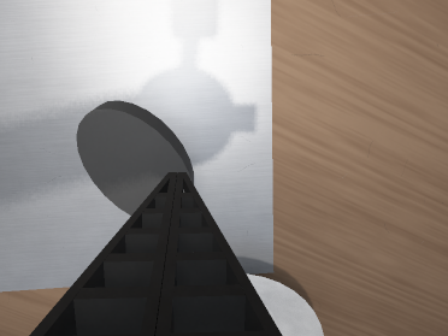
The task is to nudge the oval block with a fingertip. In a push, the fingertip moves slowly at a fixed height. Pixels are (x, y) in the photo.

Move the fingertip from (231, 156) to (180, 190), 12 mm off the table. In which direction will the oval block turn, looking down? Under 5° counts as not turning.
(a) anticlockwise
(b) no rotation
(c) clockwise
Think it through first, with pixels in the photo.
In the photo, it goes mostly left.
The center of mass is at (140, 162).
The push's line passes below the center of mass.
Pushing left, below the center of mass, turns it clockwise.
Answer: c
